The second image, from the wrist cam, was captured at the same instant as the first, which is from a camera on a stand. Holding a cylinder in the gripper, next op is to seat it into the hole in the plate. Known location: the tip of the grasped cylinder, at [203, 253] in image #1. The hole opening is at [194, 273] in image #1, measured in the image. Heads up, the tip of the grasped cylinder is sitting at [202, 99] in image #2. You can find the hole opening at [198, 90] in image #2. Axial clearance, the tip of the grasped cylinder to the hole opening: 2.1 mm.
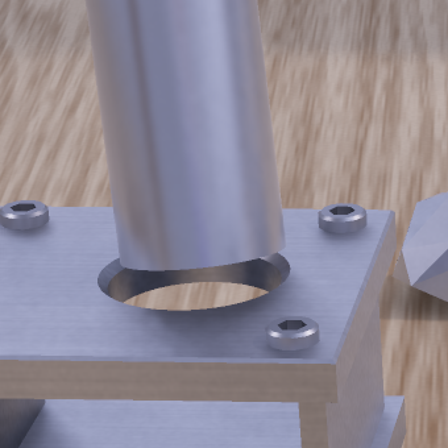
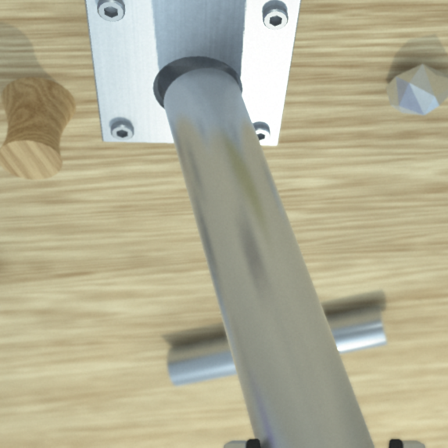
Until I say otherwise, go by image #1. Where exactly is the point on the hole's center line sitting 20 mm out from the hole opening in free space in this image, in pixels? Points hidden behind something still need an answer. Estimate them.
[180, 107]
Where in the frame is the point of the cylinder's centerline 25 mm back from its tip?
[176, 36]
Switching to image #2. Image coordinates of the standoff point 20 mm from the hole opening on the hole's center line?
[199, 151]
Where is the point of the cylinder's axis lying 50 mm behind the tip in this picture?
[253, 256]
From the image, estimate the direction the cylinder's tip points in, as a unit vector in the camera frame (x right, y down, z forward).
[-0.31, -0.74, 0.60]
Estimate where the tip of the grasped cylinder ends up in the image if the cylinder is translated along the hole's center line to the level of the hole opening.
[202, 93]
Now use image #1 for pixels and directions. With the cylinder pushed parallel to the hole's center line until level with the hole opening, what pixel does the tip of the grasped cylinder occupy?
[204, 270]
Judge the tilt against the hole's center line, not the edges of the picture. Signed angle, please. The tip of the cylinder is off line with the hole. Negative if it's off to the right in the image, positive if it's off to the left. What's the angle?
-2.4°
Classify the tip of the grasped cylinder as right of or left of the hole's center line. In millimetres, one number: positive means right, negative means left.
1.2
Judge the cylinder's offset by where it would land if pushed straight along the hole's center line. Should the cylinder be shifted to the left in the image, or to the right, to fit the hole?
It should be shifted to the left.
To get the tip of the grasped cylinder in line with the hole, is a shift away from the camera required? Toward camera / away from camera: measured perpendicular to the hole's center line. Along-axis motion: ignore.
No
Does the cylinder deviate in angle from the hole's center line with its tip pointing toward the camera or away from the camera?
Toward
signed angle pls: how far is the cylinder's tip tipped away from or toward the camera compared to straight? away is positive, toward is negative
-11.6°
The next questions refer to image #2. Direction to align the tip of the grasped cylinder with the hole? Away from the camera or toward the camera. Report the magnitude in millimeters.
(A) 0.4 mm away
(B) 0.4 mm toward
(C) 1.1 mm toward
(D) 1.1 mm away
C
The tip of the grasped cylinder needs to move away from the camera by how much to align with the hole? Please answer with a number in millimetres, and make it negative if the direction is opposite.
-1.1
